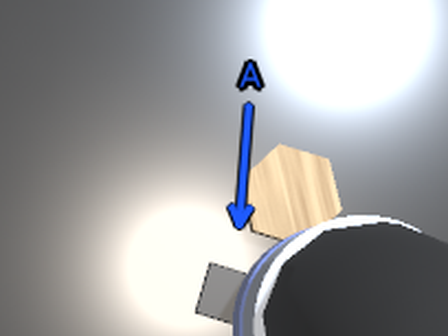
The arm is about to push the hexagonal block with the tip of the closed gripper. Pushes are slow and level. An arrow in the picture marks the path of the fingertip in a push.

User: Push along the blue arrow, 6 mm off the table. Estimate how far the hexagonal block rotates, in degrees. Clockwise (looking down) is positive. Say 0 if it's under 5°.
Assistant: -38

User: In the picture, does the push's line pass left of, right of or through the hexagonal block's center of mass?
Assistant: Left of it

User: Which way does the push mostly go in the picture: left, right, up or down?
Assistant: down

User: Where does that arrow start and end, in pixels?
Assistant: From (248, 106) to (239, 225)
